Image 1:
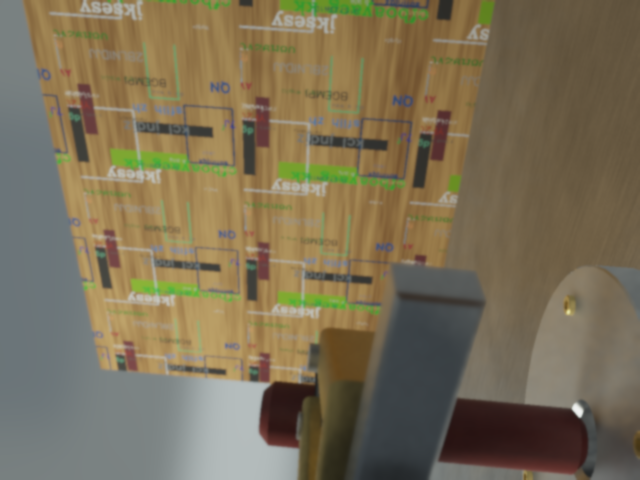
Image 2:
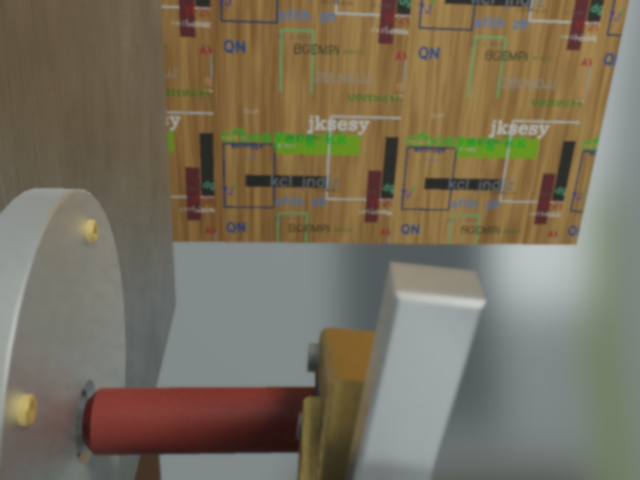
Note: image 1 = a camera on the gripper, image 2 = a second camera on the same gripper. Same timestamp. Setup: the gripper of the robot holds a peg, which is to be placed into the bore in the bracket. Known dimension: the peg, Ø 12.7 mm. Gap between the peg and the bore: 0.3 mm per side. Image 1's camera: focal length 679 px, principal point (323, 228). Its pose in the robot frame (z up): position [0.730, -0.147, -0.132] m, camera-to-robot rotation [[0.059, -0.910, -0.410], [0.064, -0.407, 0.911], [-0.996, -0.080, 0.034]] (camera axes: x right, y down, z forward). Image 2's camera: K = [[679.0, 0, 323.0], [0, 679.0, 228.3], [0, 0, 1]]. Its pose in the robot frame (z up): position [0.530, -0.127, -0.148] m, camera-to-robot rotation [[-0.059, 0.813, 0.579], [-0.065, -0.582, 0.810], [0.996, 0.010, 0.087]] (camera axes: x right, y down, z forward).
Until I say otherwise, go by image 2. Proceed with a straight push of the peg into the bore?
Yes. It's lined up and straight, so push it straight in.
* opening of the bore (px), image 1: (581, 441)
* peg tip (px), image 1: (580, 441)
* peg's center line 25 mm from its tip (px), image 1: (453, 430)
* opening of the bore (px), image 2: (87, 422)
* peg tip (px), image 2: (87, 421)
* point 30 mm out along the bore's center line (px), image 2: (243, 420)
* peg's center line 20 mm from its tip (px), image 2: (192, 420)
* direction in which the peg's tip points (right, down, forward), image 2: [-1.00, -0.02, -0.09]
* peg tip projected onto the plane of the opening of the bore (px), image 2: (86, 421)
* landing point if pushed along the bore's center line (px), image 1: (581, 442)
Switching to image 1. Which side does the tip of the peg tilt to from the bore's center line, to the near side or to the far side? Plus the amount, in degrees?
0°
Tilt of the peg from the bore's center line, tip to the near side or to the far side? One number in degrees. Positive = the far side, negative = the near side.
0
